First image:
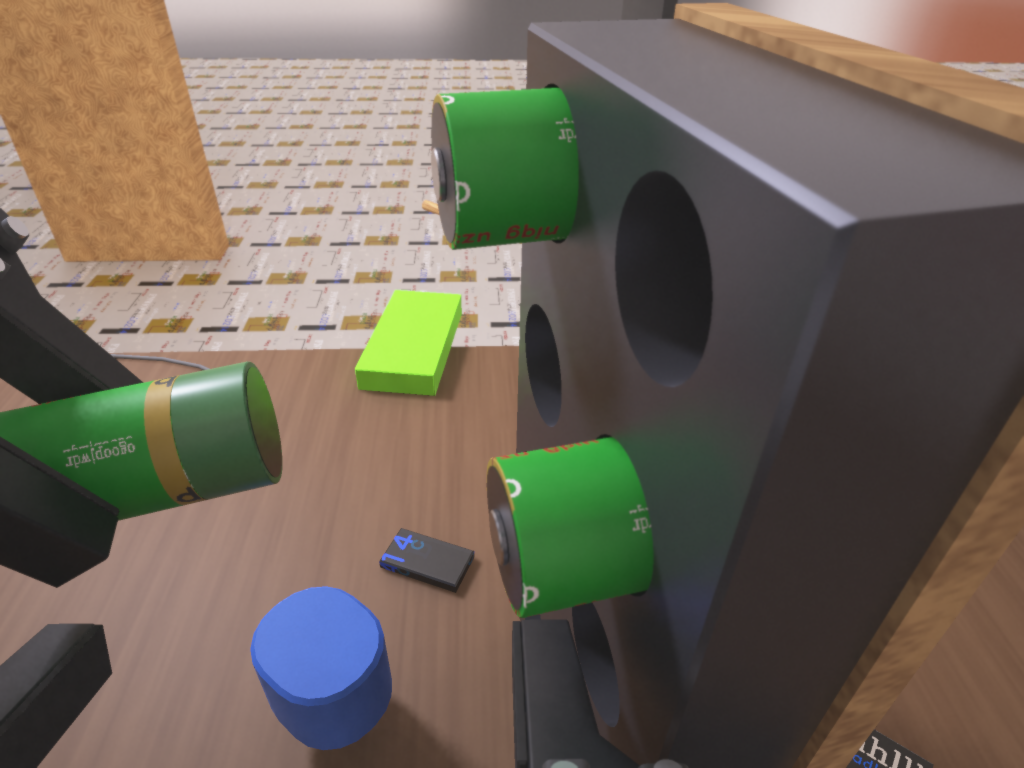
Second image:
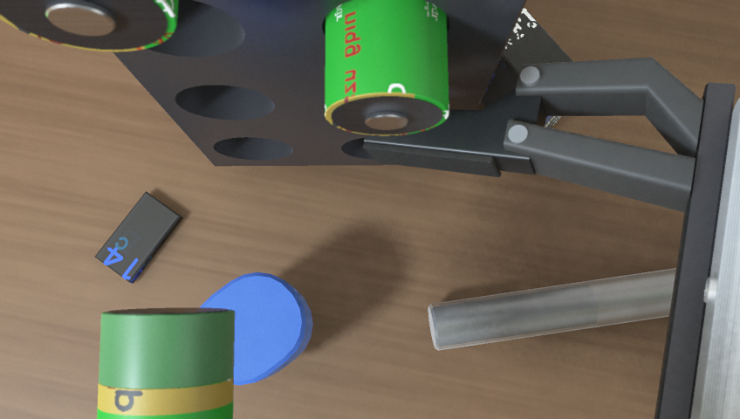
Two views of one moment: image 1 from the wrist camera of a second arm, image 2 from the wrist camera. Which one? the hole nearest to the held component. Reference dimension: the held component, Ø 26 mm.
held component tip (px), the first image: x=265, y=422
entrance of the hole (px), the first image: x=541, y=365
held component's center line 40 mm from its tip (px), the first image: x=59, y=467
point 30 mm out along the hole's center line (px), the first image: x=406, y=384
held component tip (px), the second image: x=170, y=310
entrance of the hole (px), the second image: x=179, y=29
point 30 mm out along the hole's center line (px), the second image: x=172, y=164
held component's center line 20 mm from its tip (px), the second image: x=167, y=410
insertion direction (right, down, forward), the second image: [-0.01, -0.98, 0.20]
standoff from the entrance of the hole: 0.0597 m
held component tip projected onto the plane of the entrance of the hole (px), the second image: x=185, y=39
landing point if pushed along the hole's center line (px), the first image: x=540, y=381
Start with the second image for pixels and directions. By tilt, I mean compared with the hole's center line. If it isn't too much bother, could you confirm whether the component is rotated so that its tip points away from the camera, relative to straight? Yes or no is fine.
No
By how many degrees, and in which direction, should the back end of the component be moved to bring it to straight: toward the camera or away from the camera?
5°, toward the camera
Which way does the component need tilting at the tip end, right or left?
Right
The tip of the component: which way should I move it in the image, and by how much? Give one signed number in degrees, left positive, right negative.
-2°
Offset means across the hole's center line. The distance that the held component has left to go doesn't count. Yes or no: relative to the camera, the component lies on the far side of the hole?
Yes
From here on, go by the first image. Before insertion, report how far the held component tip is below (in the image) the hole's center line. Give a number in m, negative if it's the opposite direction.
0.0034
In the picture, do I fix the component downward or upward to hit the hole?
Fix it upward in the picture.
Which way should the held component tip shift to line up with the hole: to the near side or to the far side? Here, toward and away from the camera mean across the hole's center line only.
near side
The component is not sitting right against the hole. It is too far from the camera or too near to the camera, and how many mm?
Too far from the camera, by 2.8 mm.
